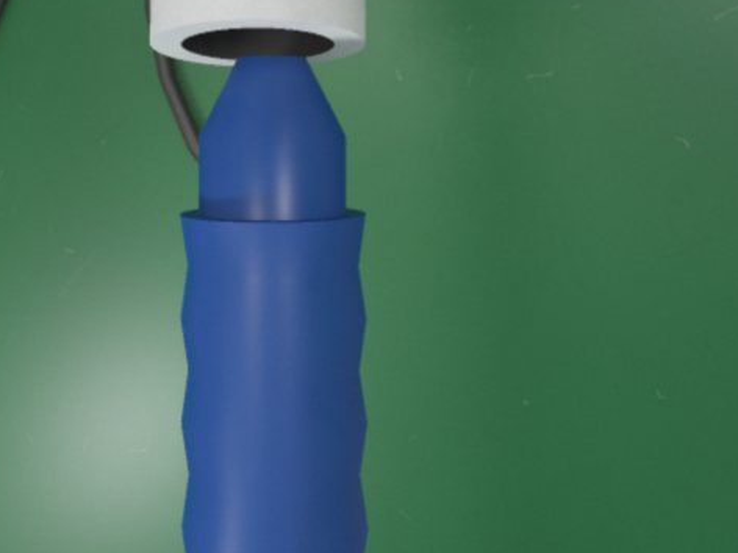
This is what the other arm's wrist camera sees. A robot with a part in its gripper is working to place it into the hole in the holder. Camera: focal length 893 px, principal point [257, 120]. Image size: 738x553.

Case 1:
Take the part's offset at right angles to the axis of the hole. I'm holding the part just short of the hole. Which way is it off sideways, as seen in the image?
Right.
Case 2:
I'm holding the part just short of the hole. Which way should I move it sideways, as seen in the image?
Left.
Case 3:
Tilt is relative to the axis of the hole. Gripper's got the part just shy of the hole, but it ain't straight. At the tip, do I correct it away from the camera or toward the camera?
Away
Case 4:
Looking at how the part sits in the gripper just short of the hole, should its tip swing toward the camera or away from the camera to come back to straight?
Its tip should swing 7° away from the camera.
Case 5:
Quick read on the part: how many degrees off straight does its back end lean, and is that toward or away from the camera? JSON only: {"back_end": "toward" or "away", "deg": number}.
{"back_end": "away", "deg": 7}
